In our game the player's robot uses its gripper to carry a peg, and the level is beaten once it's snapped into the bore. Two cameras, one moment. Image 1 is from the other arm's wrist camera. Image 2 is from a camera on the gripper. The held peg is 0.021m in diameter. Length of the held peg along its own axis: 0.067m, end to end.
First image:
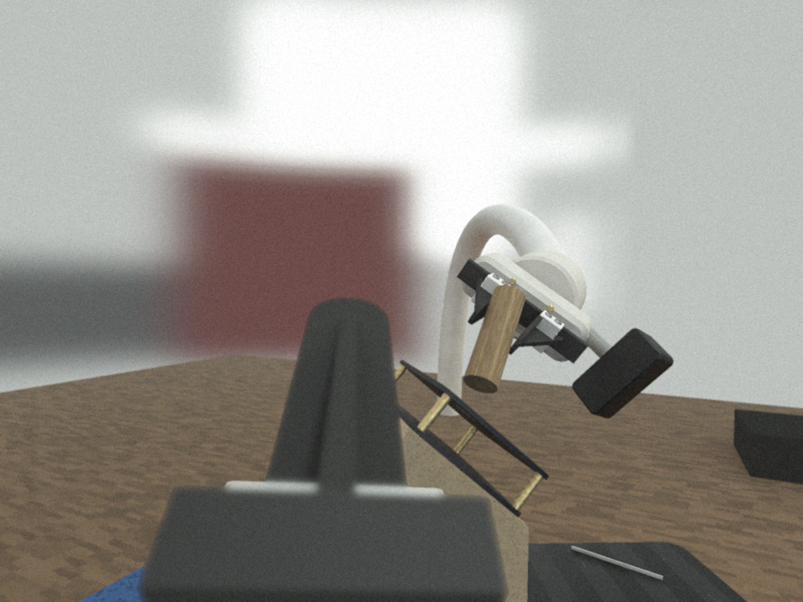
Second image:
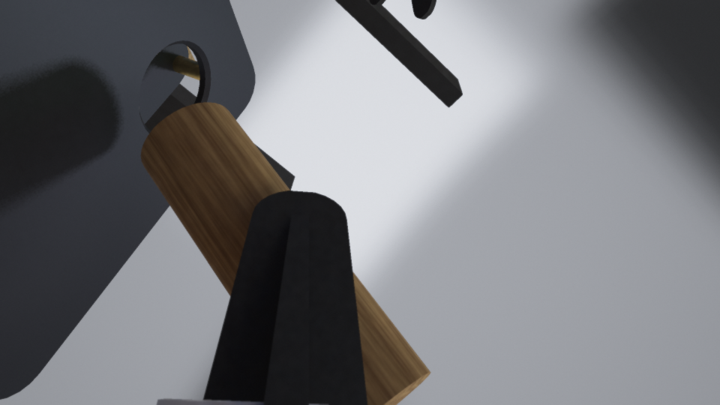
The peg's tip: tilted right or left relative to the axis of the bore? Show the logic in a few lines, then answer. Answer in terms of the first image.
Tip at (480, 384)
50 mm back along its center line: (502, 316)
If it were straight, that would be at (531, 319)
The difference has a component of 25.6 px left
At about 1.65 px/mm, that's 25.6 / 1.65 = 15.5 mm
Its tail end leans asin(15.5 / 50) = 18° that way, so its tip points right
Answer: Right
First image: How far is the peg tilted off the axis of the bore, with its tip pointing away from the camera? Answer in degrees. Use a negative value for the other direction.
-20
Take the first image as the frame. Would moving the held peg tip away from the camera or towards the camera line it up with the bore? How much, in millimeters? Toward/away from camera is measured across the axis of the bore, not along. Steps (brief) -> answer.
The first image: tip at (480, 384), bore at (464, 405)
The second image: tip at (188, 140), bore at (177, 91)
Let g be the gap along the axis, d the offset away from the first image's camera, and s the offset to the right in the first image
s ≈ -0.3 mm
In the first image it looks 15.5 mm out along the axis: 1.0 g - 0.05 d = 15.5
In the second image it looks 8.7 mm across the axis (down is positive): 0.57 d - 0.82 s = 8.7
Solving: g = 16.2 mm, d = 14.8 mm
Answer: Towards, 14.8 mm
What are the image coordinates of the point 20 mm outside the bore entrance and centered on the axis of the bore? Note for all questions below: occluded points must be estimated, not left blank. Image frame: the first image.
(486, 377)
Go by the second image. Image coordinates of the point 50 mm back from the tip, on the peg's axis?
(324, 329)
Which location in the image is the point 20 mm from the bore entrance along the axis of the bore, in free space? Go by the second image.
(245, 117)
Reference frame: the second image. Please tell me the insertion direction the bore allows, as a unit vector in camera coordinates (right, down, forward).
[-0.88, -0.35, 0.33]
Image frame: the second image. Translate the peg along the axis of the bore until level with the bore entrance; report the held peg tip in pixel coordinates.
(130, 116)
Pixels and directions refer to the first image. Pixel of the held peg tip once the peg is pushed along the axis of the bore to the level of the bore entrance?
(463, 406)
